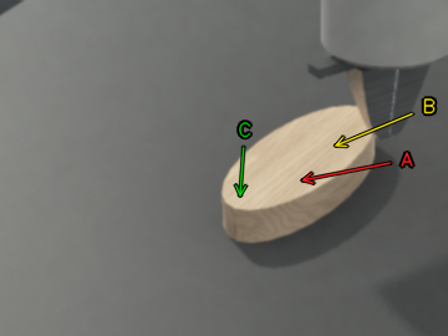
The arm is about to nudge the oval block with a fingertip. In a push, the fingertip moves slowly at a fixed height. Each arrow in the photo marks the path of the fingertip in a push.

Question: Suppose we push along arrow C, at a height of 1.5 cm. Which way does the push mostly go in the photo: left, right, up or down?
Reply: down

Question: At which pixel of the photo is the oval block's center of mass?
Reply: [302, 168]

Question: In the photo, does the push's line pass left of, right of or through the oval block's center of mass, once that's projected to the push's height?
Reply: Left of it

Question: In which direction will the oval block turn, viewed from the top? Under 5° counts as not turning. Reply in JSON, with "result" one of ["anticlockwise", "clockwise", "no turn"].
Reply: {"result": "anticlockwise"}
